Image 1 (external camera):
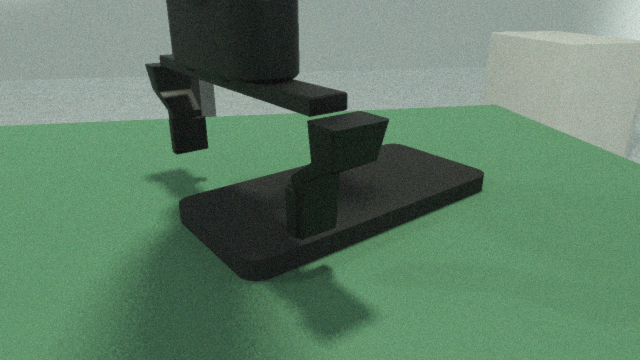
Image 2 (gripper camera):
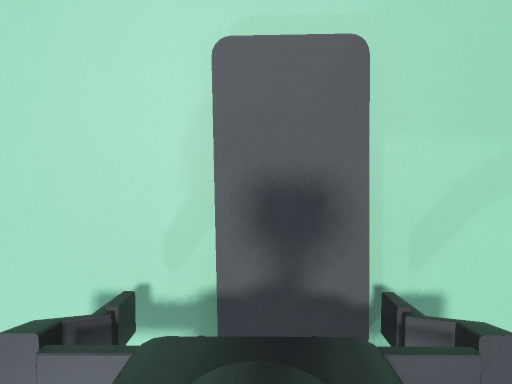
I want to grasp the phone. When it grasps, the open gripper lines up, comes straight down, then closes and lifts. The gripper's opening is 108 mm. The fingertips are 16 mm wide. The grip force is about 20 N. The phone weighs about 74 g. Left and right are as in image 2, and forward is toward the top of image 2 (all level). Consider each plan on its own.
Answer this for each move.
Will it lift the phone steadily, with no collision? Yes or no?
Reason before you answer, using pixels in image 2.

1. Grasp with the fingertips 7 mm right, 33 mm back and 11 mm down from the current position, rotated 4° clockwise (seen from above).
Open fingertips: [160, 362] and [386, 378]
Their height above the table: 7 mm
Way in: clear.
The fingers overlap it by 2 mm from their tips.
They only catch its edge, so the first finger pushes it aside.
Answer: No

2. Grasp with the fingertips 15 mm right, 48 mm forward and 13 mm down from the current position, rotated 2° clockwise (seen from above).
Open fingertips: [174, 196] and [404, 203]
Their height above the table: 5 mm
Way in: clear.
The fingers overlap it by 4 mm from their tips.
Width at the pads: 71 mm
Once gripped, the pads press on it head-on.
Weight: about 74 g
Center of mass: [291, 198], 0 mm horizontally from the middle of where it's gripped
The pads can hold that.
Answer: Yes

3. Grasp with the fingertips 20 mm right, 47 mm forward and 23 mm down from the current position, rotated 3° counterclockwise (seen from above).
Open fingertips: [190, 207] and [408, 194]
Their height above the table: -5 mm
Way in: a finger hits the table at [421, 176].
Answer: No

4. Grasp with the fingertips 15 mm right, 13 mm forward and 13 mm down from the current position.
Open fingertips: [176, 275] and [403, 275]
Their height above the table: 5 mm
Way in: clear.
The fingers overlap it by 4 mm from their tips.
Width at the pads: 70 mm
Once gripped, the pads press on it head-on.
Weight: about 74 g
Center of mass: [291, 198], 37 mm horizontally from the middle of where it's gripped
The pads can hold that.
Answer: Yes

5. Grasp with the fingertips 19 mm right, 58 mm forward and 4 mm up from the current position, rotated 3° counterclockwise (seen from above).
Open fingertips: [176, 188] and [433, 173]
Their height above the table: 22 mm
Way in: clear.
Between the pads: nothing. They close 13 mm short of it.
Answer: No

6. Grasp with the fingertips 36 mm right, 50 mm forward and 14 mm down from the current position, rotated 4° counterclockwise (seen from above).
Open fingertips: [221, 204] and [450, 190]
Their height above the table: 4 mm
Way in: a finger hits the phone at [220, 223].
Answer: No

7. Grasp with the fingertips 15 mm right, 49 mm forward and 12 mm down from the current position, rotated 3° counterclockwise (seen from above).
Open fingertips: [175, 204] and [406, 195]
Their height above the table: 6 mm
Way in: clear.
The fingers overlap it by 3 mm from their tips.
Width at the pads: 70 mm
Once gripped, the pads press on it head-on.
Weight: about 74 g
Center of mass: [291, 198], 0 mm horizontally from the middle of where it's gripped
The pads can hold that.
Answer: Yes

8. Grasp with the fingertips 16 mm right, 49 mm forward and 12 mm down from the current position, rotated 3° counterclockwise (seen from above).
Open fingertips: [176, 204] and [407, 194]
Their height above the table: 6 mm
Way in: clear.
The fingers overlap it by 3 mm from their tips.
Width at the pads: 70 mm
Once gripped, the pads press on it head-on.
Weight: about 74 g
Center of mass: [291, 198], 0 mm horizontally from the middle of where it's gripped
The pads can hold that.
Answer: Yes
